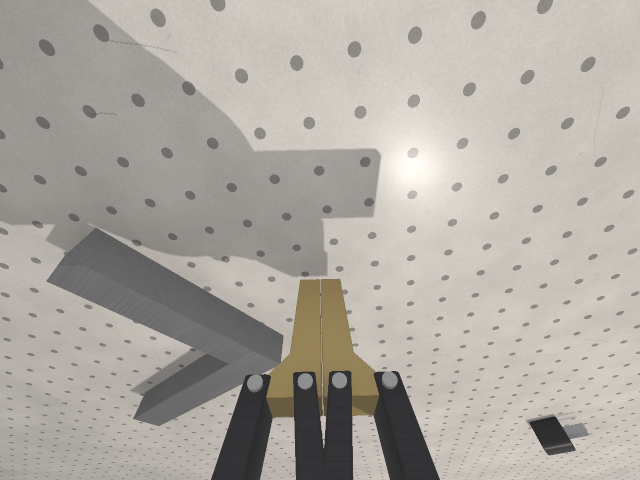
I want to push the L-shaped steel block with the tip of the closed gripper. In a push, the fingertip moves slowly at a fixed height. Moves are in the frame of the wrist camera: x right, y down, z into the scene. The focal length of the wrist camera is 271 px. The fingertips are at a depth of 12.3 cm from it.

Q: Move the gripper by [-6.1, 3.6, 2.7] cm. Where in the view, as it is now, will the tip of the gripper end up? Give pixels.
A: [210, 346]

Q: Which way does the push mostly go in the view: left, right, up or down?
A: left

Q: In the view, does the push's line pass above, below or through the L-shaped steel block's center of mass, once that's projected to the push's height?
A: Through it

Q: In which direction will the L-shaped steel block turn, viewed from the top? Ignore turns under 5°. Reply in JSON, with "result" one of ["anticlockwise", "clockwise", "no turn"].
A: {"result": "no turn"}
